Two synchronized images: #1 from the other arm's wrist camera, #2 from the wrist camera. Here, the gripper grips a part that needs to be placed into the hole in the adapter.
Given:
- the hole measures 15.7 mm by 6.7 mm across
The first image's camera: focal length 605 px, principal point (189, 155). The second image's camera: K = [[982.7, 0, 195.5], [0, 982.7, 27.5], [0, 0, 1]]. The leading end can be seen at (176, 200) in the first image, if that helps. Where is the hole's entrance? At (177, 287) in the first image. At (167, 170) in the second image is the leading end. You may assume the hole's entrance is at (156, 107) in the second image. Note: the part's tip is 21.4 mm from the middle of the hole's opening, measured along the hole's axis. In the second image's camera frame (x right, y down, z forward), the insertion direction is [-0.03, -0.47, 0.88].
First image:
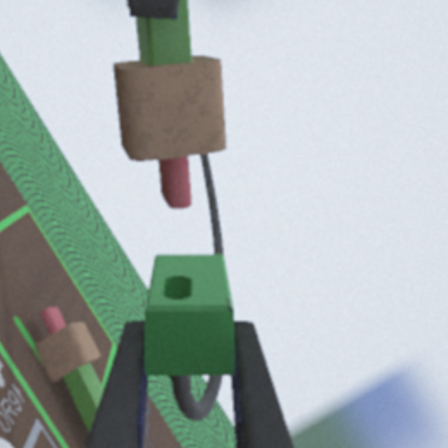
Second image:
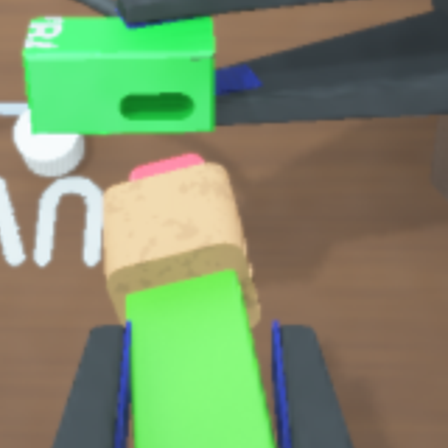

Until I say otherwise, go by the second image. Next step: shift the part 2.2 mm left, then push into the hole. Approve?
No. Tilt the part's rear end 5 deg left and 4 deg towards the camera, pivoting on its leading end. Turn it 13 deg clockwise, as seen from its rear end. Then make that move, and guide it straight in.

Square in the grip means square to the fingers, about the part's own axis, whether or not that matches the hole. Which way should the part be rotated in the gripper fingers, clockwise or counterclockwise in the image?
Clockwise

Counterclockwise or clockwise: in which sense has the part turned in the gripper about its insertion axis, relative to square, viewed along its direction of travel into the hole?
Counterclockwise
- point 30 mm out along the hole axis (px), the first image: (177, 161)
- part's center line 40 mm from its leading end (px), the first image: (161, 20)
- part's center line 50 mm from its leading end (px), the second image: (199, 398)
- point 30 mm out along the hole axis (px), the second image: (155, 198)
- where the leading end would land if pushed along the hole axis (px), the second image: (167, 107)
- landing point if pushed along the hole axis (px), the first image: (176, 290)
